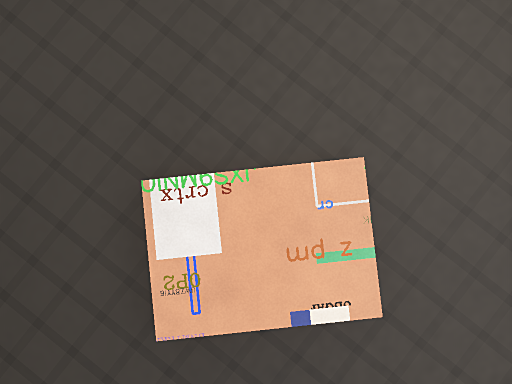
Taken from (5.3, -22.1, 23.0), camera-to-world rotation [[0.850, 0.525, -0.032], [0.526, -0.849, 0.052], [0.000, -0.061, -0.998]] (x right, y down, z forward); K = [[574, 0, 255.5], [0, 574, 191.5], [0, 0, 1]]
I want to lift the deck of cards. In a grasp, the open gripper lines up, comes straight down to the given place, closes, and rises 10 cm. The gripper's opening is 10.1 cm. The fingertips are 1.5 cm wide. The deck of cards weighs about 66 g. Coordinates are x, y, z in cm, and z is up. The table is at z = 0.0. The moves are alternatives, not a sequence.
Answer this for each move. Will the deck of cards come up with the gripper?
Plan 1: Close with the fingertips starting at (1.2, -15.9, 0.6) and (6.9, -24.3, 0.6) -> No.
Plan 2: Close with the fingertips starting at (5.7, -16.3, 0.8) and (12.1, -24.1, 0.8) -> Yes.
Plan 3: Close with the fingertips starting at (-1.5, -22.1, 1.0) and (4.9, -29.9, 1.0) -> No.
